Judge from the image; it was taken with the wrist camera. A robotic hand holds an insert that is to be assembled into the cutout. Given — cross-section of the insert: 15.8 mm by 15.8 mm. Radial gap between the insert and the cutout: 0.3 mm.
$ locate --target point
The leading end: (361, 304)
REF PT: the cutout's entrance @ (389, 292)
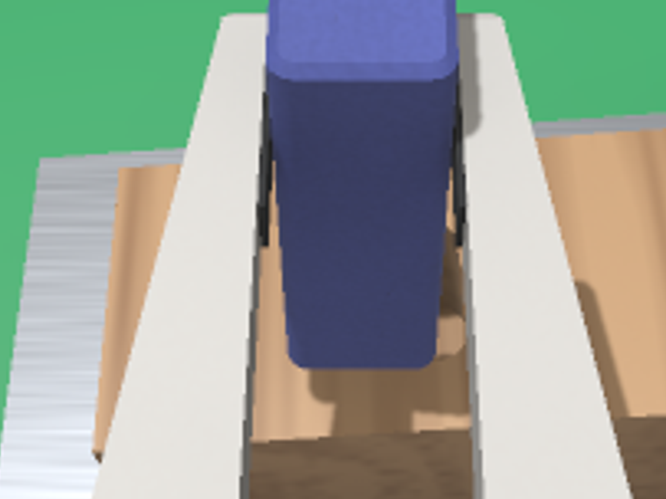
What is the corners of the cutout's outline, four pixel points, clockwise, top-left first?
(317, 232), (456, 222), (466, 357), (319, 367)

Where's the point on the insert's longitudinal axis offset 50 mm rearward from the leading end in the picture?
(362, 21)

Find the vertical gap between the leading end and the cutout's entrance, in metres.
0.006 m

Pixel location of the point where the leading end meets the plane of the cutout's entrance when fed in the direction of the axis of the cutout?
(366, 328)

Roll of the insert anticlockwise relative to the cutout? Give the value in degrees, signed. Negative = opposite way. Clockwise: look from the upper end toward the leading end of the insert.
-1.6

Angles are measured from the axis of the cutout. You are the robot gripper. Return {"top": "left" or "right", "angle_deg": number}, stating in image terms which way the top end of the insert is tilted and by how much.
{"top": "right", "angle_deg": 5.2}

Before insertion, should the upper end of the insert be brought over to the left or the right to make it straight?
left

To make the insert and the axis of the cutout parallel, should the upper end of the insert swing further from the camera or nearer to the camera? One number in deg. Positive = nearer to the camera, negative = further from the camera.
0.7

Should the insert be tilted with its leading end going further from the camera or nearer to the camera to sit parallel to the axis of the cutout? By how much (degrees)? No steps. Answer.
further, 0.7°

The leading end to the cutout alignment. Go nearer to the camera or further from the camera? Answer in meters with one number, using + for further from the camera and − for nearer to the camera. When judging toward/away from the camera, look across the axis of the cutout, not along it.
0.004
